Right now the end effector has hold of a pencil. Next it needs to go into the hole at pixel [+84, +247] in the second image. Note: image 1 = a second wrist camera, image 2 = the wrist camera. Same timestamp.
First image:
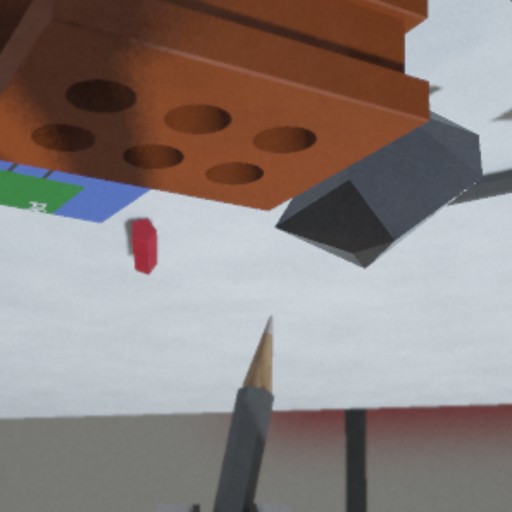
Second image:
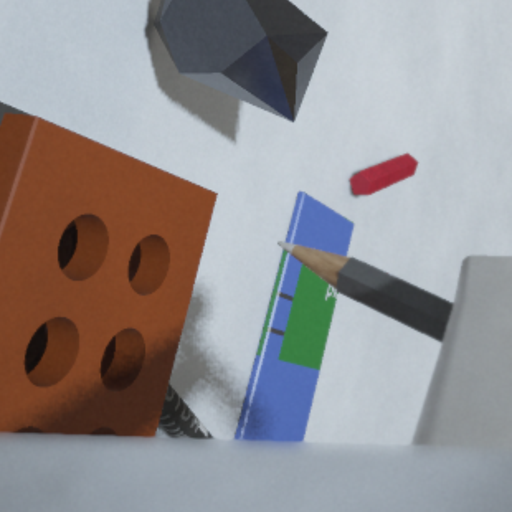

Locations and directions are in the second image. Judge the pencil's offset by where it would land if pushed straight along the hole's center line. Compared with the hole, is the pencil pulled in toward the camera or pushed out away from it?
Pushed out
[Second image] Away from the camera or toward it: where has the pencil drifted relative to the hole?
Away from it
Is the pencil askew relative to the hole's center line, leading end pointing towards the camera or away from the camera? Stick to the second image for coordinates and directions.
away
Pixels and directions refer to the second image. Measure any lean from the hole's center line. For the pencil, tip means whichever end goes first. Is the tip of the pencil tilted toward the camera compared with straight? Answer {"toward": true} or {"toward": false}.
{"toward": false}
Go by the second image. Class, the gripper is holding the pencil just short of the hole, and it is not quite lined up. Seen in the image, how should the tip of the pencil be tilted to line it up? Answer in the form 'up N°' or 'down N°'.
down 14°
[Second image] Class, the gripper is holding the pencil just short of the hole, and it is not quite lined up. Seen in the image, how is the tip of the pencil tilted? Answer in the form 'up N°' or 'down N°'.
up 14°
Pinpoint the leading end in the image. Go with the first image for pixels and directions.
[271, 316]
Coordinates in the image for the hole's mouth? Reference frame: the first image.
[284, 140]
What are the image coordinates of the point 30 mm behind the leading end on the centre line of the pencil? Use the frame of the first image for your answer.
[241, 463]
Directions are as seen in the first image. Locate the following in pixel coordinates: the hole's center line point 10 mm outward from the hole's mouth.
[285, 196]
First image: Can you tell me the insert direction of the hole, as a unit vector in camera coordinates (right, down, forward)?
[0.00, -1.00, 0.04]
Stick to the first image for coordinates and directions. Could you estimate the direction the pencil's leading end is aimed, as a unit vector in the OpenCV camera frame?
[0.20, -0.96, 0.20]
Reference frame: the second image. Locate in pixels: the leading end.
[278, 242]
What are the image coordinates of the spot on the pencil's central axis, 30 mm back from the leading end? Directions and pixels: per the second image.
[418, 308]
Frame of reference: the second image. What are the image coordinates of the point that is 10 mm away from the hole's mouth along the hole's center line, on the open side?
[130, 254]
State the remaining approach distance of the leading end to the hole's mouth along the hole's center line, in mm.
27 mm
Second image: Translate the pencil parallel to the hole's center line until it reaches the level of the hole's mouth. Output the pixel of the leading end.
[153, 225]
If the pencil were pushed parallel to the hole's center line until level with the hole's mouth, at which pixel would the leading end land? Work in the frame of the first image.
[270, 177]
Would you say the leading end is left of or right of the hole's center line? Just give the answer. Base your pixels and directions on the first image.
left
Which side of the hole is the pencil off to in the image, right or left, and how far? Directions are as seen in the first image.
Left, 3 mm
